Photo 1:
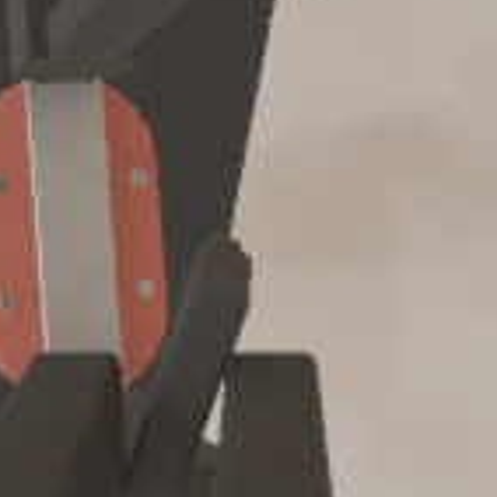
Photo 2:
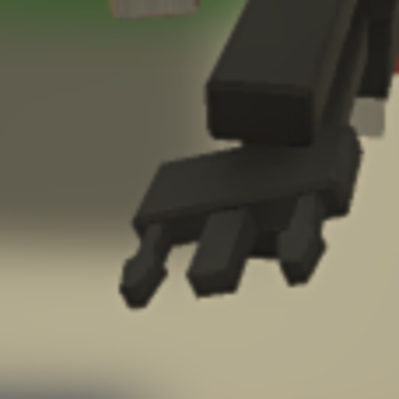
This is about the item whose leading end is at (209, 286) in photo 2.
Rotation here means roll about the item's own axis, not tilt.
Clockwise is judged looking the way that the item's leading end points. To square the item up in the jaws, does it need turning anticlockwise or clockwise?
anticlockwise
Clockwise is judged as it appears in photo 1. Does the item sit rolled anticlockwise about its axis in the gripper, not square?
no
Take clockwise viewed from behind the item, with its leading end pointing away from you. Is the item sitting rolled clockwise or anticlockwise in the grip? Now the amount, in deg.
19 deg clockwise
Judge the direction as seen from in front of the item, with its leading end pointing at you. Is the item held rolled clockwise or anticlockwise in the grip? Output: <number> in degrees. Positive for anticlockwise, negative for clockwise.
19
